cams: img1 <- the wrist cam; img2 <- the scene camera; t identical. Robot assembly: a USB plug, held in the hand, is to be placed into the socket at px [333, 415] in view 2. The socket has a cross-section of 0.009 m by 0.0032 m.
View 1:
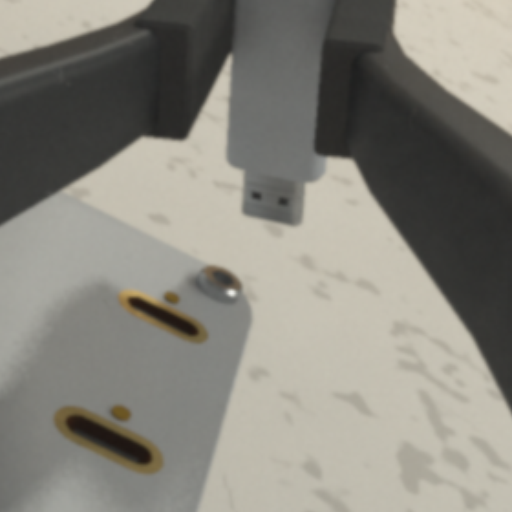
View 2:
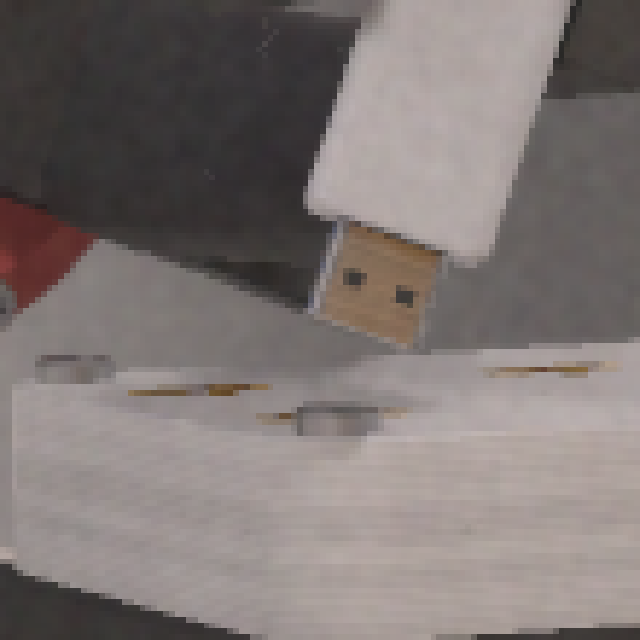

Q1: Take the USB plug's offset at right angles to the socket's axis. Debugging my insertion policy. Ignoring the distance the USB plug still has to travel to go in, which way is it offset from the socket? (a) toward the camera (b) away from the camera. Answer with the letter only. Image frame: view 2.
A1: a
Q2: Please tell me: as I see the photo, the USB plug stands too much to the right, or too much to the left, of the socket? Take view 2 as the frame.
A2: Too much to the right
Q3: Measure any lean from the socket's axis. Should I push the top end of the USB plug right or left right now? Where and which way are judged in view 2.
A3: Left
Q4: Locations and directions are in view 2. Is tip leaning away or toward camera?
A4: toward
